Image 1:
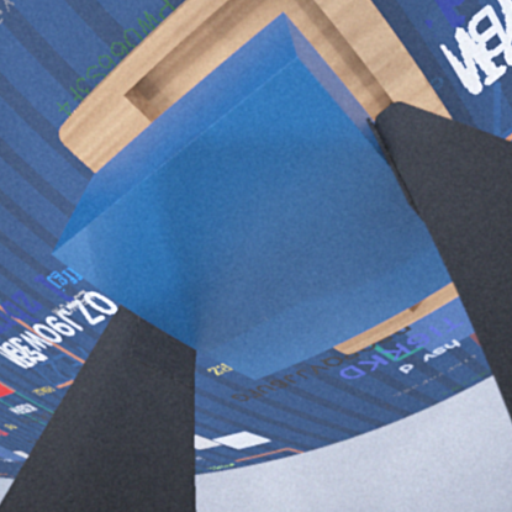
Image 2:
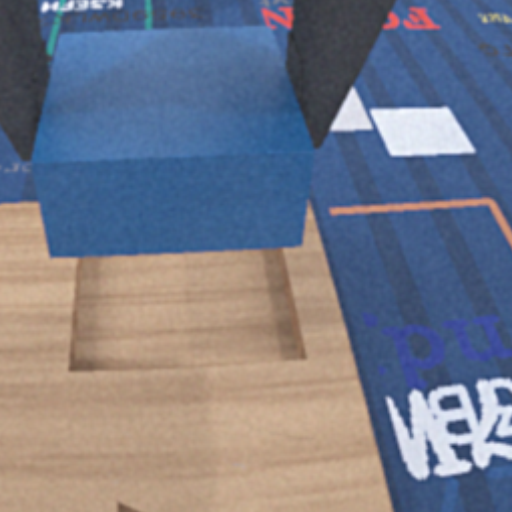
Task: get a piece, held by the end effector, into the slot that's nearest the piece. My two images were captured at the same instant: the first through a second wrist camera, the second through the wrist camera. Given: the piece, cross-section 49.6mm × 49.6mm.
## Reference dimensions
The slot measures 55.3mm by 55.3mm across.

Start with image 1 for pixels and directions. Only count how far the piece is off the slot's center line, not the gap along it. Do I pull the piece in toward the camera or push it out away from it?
Pull it in toward the camera, 1.8 mm.
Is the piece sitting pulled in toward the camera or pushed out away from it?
Pushed out away from the camera, 1.8 mm.
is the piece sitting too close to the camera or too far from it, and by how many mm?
too far from the camera, 1.8 mm
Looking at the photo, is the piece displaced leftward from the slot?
Yes
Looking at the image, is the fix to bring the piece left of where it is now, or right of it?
The fix is to bring it right.
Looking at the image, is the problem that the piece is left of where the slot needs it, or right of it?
It's left of it.
